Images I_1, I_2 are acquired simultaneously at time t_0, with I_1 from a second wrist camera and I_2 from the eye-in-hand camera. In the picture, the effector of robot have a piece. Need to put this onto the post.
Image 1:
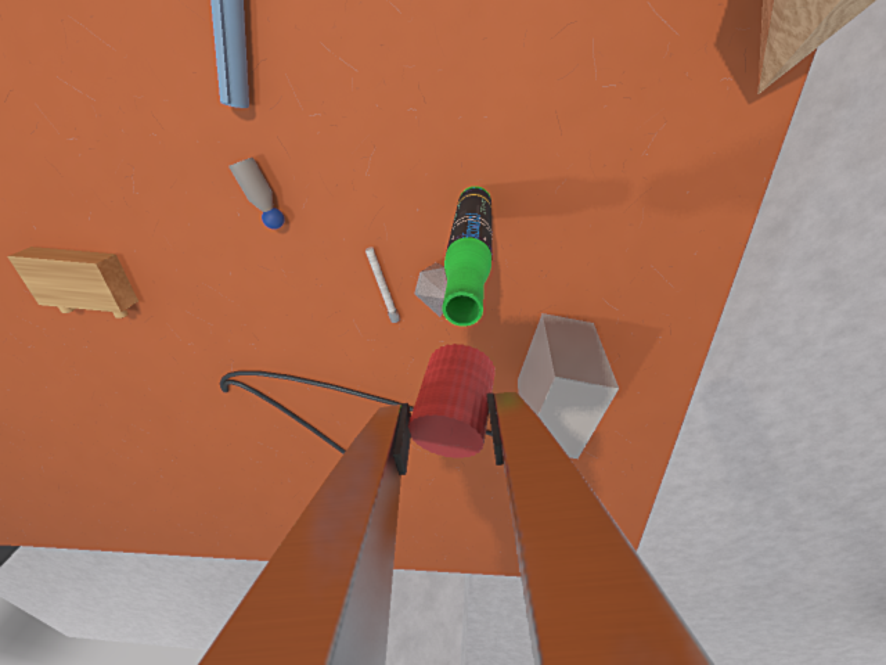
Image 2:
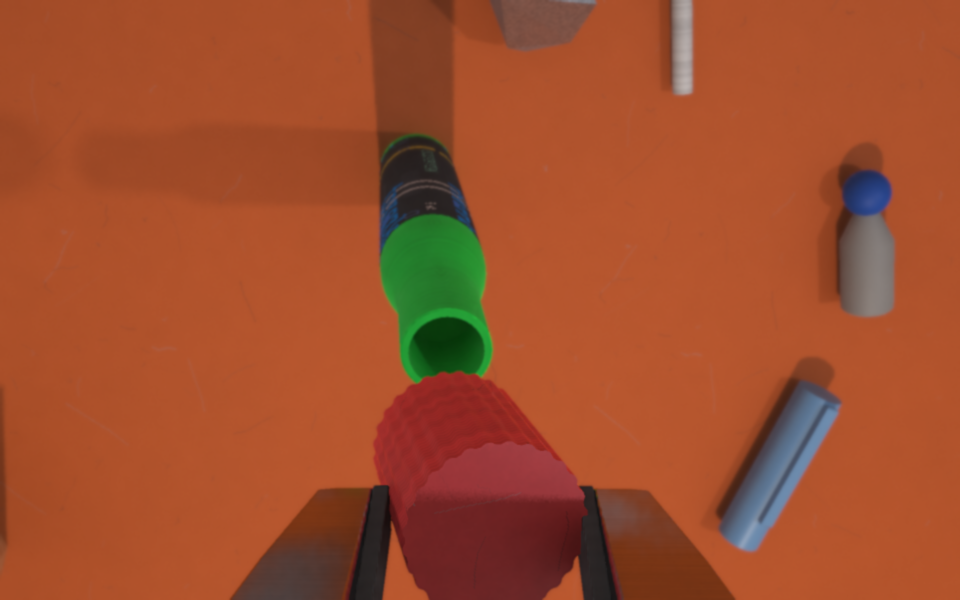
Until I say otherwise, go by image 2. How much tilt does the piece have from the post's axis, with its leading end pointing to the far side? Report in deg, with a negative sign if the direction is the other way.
7
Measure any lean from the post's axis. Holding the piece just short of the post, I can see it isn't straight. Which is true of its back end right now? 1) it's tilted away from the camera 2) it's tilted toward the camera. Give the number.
2
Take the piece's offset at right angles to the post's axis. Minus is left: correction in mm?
1.5 mm
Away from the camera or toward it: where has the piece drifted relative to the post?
Toward it
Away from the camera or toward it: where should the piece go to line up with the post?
Away from it
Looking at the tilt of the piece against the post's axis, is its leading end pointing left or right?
left
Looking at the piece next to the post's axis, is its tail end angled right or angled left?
right
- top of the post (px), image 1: [462, 309]
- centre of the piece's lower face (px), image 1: [461, 367]
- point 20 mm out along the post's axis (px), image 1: [458, 344]
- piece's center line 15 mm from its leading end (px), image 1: [451, 410]
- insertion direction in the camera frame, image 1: [0.09, -0.56, 0.83]
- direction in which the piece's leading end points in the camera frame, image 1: [0.21, -0.67, 0.72]
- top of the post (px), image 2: [446, 352]
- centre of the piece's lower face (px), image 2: [450, 445]
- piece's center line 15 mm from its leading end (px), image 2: [478, 497]
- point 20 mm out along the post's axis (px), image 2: [456, 413]
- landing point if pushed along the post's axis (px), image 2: [436, 347]
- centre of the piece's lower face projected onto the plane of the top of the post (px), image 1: [467, 311]
